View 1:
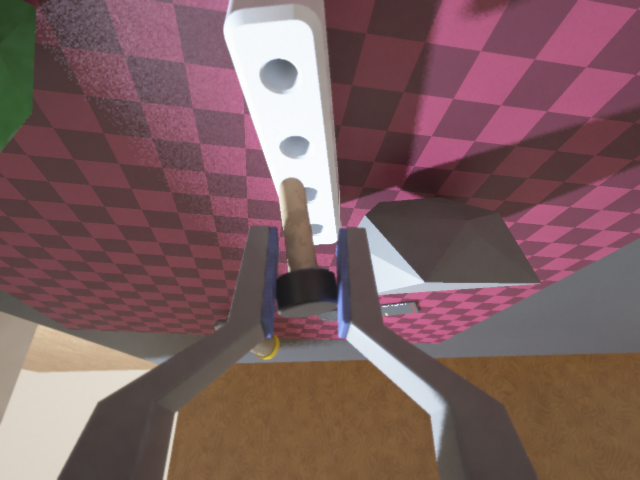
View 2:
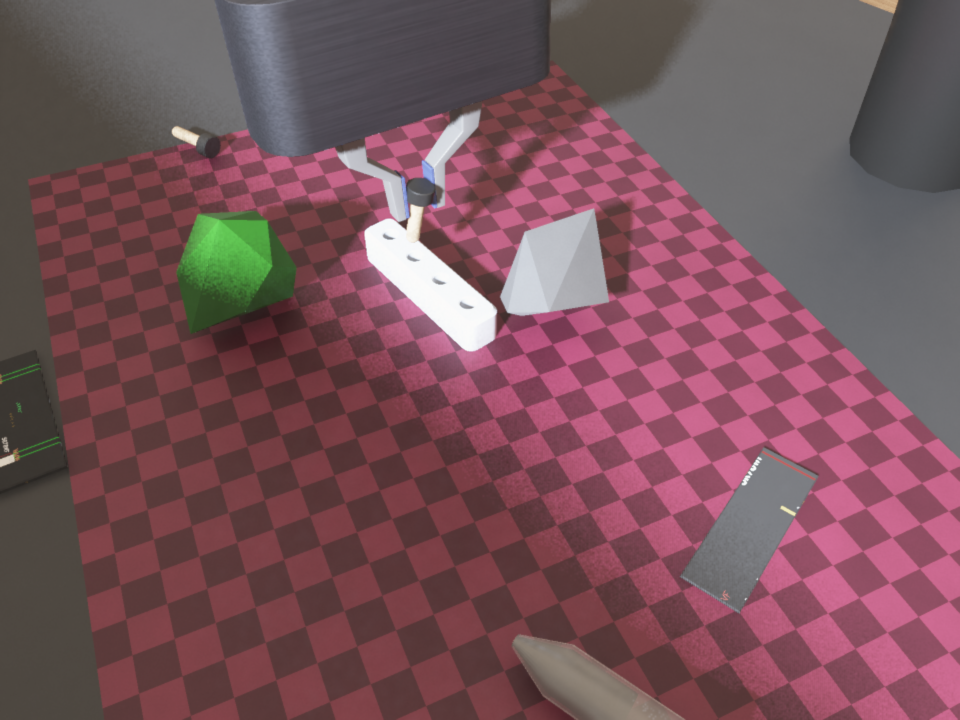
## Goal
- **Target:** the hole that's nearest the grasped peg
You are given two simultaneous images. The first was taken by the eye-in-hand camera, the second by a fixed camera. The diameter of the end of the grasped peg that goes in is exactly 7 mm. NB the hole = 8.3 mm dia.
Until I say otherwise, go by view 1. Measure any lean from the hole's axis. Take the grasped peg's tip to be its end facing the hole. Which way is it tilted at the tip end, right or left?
left
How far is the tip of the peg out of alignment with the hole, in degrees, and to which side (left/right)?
10 degrees, left
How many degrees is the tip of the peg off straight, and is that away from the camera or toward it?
5°, toward the camera
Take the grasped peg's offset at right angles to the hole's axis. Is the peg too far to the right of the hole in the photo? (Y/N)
N
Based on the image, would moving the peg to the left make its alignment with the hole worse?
Yes
